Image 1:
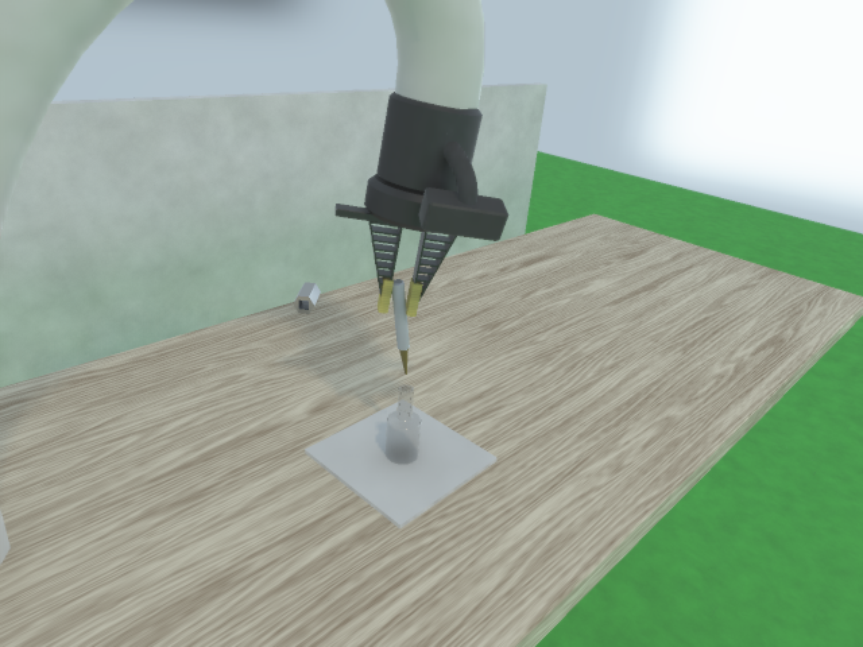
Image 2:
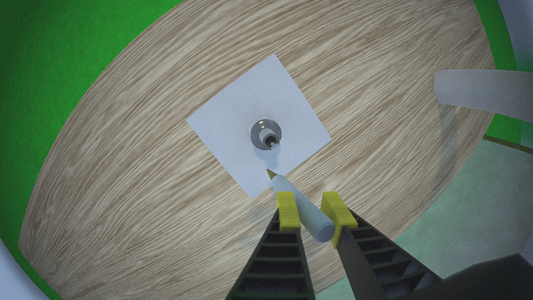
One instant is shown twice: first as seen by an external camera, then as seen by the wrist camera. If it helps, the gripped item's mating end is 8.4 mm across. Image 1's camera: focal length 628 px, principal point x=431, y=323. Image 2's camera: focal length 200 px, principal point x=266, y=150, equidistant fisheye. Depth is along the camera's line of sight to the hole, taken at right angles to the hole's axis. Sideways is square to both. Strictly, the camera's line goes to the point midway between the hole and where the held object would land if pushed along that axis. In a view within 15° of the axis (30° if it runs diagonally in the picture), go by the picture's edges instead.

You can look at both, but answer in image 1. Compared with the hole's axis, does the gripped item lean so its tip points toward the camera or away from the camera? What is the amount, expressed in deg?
3° away
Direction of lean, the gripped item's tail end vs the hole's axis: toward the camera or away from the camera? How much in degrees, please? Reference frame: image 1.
3° toward
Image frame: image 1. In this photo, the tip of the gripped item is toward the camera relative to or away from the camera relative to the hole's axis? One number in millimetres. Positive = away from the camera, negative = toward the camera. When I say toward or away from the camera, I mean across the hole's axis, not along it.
+23
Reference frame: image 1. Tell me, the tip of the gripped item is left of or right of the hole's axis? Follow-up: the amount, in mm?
1 mm left
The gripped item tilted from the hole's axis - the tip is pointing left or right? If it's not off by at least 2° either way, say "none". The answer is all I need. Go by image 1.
right
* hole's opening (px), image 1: x=406, y=388
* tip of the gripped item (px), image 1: x=406, y=374
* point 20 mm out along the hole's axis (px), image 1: x=407, y=369
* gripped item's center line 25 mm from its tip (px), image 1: x=403, y=350
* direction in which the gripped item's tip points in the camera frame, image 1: [0.06, 0.86, 0.50]
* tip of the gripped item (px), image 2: x=267, y=169
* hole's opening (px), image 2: x=271, y=141
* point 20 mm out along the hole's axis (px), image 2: x=275, y=147
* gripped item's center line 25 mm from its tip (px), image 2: x=276, y=179
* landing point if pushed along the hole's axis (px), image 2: x=267, y=169
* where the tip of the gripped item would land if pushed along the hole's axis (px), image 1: x=406, y=374
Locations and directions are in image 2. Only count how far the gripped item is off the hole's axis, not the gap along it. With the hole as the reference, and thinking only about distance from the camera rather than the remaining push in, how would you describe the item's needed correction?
Closer to the camera
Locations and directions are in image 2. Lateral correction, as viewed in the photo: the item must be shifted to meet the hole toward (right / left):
Right
